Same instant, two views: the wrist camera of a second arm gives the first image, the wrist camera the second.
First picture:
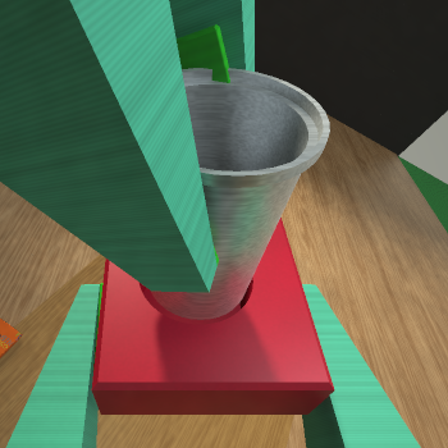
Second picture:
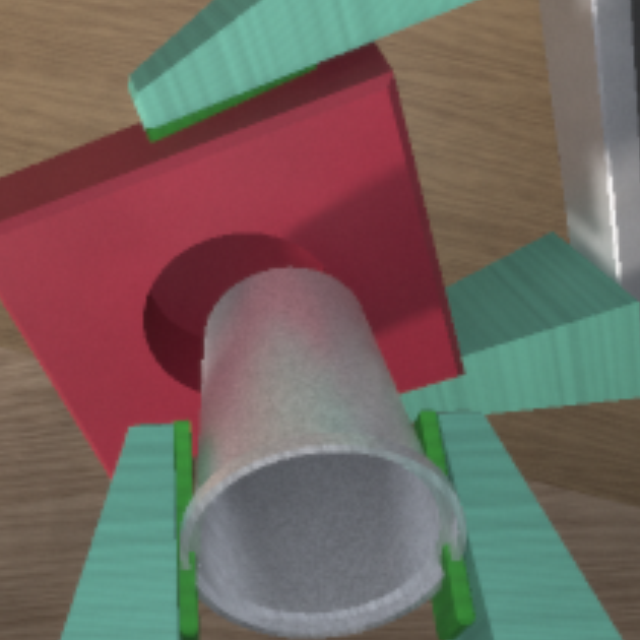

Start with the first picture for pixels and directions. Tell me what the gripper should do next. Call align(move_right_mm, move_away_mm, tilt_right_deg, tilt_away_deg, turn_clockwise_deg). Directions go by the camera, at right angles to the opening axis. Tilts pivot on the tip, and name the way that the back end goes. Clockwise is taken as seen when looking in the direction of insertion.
align(-0.5, 6.4, 0, -1, 0)
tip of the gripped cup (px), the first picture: (196, 277)
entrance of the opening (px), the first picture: (195, 274)
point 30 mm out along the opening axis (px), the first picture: (207, 190)
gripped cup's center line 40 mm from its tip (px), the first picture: (219, 133)
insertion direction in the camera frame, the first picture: [0.00, 0.62, 0.79]
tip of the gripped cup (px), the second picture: (285, 337)
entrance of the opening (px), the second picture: (241, 321)
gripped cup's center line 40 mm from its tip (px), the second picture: (317, 527)
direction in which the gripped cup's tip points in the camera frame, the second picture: [0.00, -0.62, 0.79]
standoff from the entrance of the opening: 7 mm
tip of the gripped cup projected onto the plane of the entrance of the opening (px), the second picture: (280, 312)
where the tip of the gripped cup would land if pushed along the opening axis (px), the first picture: (194, 293)
